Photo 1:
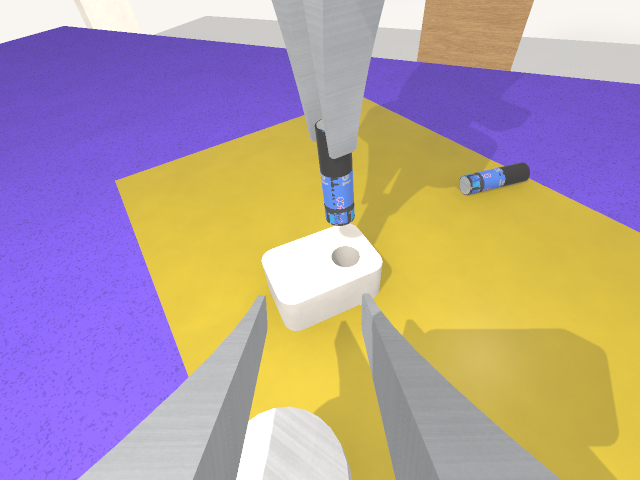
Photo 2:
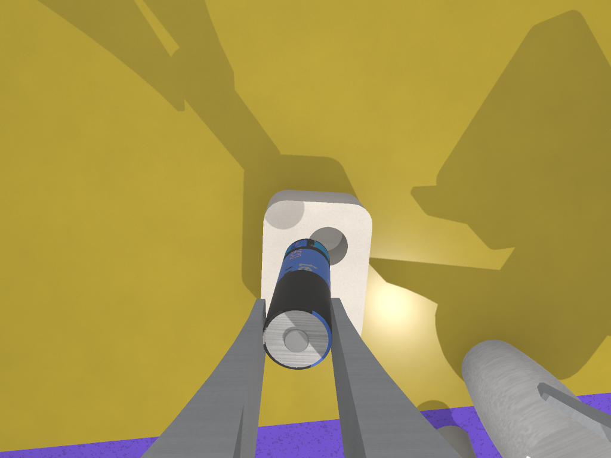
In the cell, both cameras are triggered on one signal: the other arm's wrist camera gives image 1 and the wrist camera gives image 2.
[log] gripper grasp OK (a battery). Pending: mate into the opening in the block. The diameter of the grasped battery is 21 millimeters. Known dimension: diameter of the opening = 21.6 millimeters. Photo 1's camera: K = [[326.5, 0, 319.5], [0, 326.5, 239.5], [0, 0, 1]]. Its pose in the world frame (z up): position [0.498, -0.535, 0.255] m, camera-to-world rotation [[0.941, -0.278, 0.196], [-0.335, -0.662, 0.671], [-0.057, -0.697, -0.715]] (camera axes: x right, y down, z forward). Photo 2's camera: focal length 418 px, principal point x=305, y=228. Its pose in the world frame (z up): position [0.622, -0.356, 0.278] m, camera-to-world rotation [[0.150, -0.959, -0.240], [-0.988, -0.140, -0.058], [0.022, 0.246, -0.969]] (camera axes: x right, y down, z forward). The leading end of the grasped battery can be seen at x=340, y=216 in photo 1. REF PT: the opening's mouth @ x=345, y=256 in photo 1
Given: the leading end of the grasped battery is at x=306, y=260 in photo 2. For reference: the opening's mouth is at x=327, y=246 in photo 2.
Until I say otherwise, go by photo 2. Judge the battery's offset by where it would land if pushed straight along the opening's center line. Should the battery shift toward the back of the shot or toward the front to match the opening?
Toward the back

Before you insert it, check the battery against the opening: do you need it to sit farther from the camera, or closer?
Farther

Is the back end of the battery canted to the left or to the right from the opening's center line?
left

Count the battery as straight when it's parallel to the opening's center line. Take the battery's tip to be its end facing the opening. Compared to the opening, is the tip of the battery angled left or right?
Right.

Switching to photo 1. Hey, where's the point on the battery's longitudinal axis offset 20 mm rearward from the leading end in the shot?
x=338, y=194

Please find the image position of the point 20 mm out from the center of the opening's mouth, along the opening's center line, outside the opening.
x=345, y=238

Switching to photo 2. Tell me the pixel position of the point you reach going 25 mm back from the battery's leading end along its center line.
x=304, y=281

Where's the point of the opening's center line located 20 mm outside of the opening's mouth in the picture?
x=330, y=258

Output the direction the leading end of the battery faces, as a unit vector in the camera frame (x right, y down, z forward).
[0.05, -0.26, 0.96]

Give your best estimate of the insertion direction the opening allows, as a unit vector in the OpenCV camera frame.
[-0.02, -0.25, 0.97]

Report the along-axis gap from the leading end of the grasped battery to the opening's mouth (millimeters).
30.2

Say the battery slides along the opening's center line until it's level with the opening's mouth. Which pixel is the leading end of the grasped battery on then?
x=305, y=242

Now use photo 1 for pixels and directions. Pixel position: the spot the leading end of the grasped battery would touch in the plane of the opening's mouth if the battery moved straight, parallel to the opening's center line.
x=340, y=245
